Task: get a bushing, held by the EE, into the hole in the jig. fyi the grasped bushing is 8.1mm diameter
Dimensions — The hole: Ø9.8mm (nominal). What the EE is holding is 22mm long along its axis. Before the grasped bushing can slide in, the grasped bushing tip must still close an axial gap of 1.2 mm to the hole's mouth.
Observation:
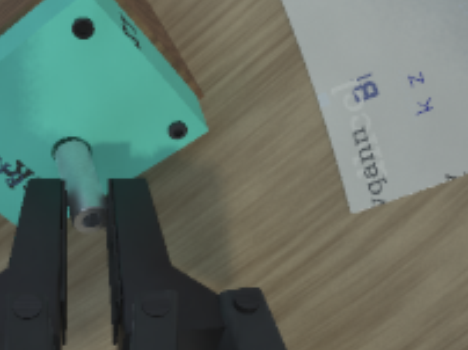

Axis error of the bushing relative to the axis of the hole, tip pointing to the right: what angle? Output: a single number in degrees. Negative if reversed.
-11

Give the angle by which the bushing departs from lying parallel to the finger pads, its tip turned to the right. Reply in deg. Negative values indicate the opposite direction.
-11

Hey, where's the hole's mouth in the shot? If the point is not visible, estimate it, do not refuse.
(72, 153)

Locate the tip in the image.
(71, 154)

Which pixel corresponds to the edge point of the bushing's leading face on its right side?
(88, 152)

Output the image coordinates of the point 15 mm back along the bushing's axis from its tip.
(85, 198)

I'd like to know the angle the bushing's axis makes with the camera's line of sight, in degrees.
41

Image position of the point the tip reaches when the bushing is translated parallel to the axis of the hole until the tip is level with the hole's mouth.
(71, 151)
